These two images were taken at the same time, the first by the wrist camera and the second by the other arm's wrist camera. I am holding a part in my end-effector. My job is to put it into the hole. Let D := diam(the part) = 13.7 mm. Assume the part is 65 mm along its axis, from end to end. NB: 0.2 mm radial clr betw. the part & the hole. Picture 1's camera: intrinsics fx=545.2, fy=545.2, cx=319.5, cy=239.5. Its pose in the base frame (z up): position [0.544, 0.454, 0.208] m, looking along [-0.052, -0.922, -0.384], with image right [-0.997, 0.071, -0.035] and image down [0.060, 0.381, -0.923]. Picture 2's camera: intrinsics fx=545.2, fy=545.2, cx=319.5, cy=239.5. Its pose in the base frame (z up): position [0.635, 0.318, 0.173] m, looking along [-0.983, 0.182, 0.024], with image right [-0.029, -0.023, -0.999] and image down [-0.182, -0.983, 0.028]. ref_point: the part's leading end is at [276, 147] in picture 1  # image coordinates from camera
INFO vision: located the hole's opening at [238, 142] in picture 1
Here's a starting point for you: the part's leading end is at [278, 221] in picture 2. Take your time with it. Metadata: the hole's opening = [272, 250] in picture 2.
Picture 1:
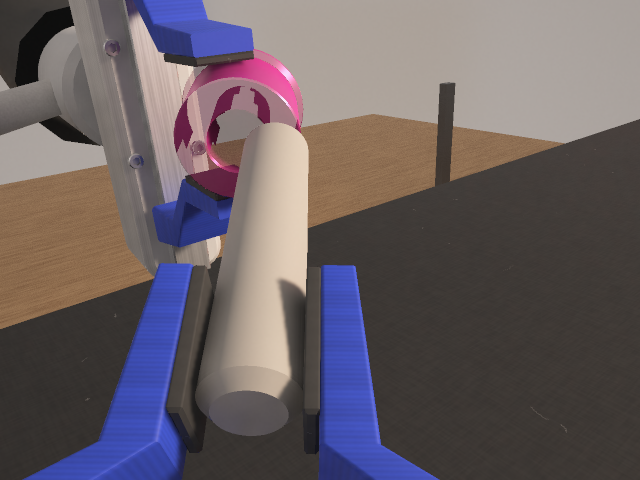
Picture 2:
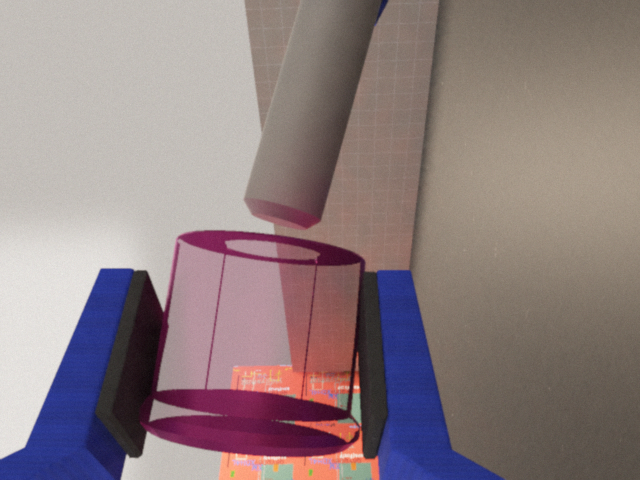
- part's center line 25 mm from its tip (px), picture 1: [269, 217]
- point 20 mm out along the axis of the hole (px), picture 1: [232, 178]
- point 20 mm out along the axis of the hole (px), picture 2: [288, 125]
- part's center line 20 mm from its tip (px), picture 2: [310, 110]
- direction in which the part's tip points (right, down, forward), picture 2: [-0.26, 0.96, -0.10]
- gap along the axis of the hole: 6 mm
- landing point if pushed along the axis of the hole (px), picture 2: [274, 258]
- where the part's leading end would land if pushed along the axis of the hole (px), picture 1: [276, 137]
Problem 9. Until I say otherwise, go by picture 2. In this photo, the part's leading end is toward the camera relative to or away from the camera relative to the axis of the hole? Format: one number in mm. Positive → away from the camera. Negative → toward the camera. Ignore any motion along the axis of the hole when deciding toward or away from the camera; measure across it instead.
9
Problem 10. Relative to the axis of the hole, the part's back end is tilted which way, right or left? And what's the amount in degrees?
right, 8 degrees
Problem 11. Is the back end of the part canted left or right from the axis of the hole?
right
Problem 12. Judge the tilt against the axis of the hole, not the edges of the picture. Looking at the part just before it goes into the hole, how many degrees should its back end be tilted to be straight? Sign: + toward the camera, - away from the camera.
-5°
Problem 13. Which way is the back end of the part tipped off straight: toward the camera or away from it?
The back end is tipped toward the camera.
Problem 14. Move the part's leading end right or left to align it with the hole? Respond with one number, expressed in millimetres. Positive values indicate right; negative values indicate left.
0
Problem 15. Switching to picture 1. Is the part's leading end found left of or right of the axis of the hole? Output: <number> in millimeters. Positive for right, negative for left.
8
